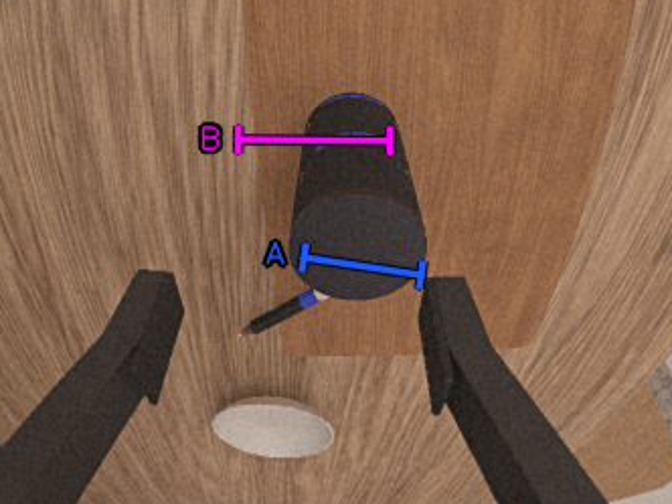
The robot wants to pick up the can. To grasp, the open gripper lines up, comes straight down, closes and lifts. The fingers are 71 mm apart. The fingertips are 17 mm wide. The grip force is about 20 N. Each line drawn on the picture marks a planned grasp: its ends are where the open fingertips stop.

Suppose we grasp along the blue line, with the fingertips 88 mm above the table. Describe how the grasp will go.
A finger catches its edge, and pushes it aside.
